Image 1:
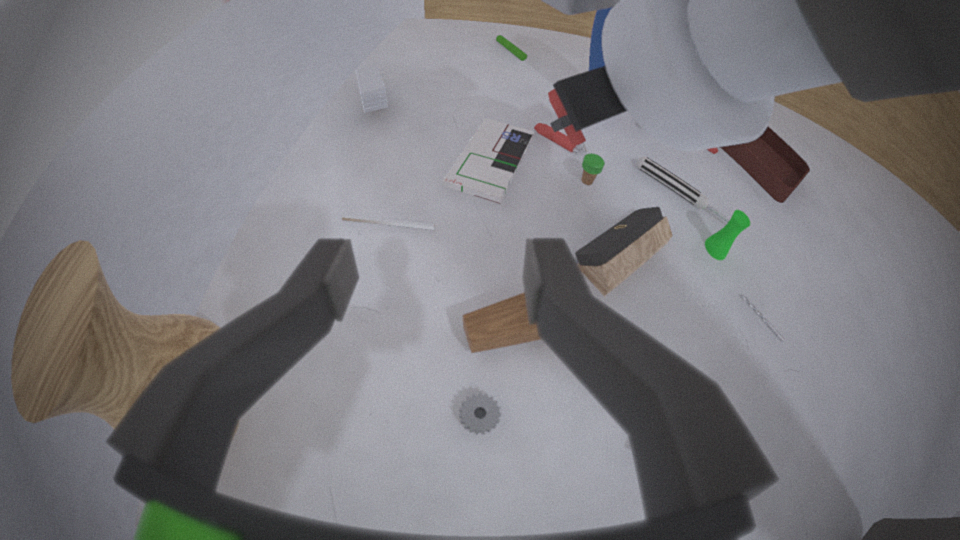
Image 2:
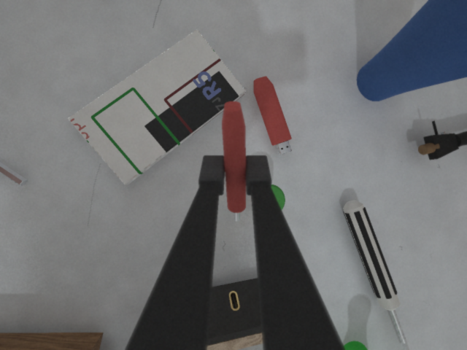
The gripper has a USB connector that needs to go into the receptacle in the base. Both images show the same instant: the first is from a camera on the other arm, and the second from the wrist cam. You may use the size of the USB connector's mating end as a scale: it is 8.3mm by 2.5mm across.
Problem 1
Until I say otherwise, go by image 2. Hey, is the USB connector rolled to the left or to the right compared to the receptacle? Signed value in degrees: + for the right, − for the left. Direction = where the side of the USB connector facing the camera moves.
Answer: -9

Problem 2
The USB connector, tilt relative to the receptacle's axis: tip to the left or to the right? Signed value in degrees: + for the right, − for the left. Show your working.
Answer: Tip at (236, 214)
30 mm back along its center line: (234, 155)
If it were straight, that would be at (237, 155)
The difference has a component of 2.8 px to the left
At about 2.82 px/mm, that's 2.8 / 2.82 = 1.0 mm
Its back end leans asin(1.0 / 30) = 2° that way, so its tip points to the right
So: +2

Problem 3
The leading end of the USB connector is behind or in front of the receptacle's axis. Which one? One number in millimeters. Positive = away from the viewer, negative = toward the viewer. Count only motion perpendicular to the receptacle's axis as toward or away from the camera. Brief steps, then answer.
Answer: Image 2: tip at (236, 214), receptacle at (234, 300)
Image 1: tip at (583, 153), receptacle at (620, 226)
Let g be the gap along the axis, d the offset away from image 2's camera, and s the offset to the right in image 2
s ≈ 1.1 mm
In image 2 it looks 32.8 mm out along the axis: 0.43 g + 0.9 d - 0.01 s = 32.8
In image 1 it looks 55.2 mm out along the axis: 0.96 g + 0.24 d + 0.14 s = 55.2
Solving: g = 54.8 mm, d = 10.3 mm
So: +10.3
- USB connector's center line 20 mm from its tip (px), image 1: (571, 126)
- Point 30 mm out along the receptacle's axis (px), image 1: (604, 186)
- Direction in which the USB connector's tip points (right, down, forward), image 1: [0.46, 0.86, 0.23]
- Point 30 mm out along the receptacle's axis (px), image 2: (234, 269)
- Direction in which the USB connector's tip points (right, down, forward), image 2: [0.03, 0.80, 0.60]
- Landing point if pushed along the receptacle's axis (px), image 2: (236, 281)
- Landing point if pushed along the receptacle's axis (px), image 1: (613, 225)
